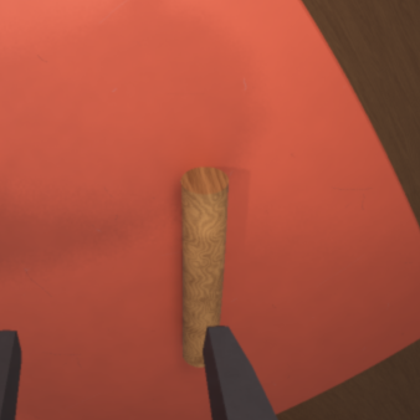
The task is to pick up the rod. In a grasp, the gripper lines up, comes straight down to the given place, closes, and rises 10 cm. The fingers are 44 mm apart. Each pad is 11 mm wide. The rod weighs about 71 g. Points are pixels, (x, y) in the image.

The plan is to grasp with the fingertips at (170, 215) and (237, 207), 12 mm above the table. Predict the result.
It's held firmly, and lifts cleanly.
